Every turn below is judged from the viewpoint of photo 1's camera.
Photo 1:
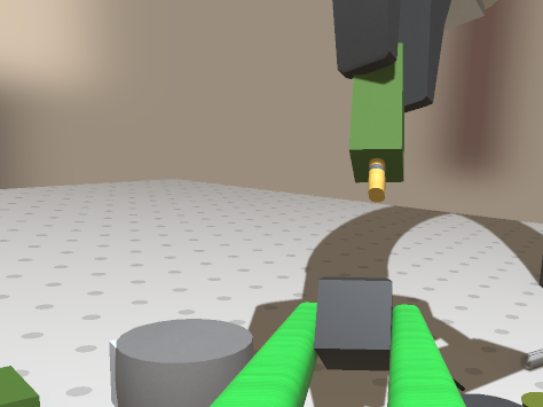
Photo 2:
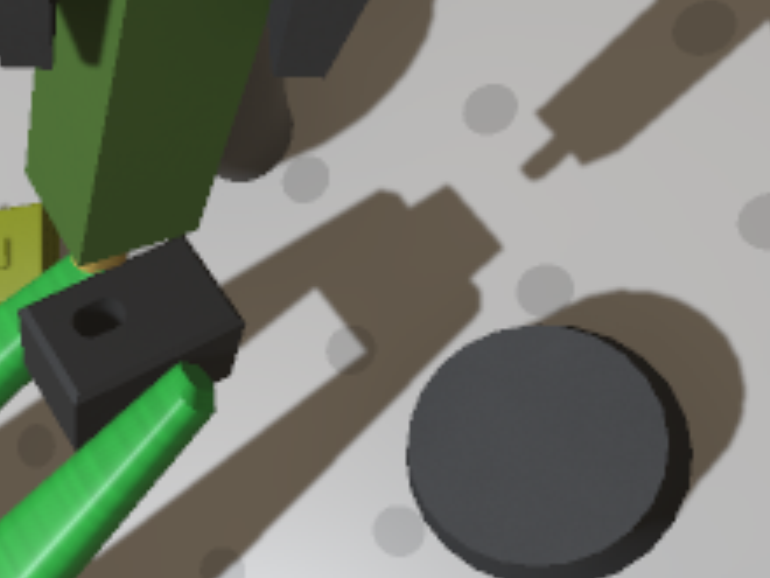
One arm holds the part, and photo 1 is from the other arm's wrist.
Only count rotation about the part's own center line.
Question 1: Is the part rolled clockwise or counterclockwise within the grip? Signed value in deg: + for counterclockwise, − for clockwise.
-27
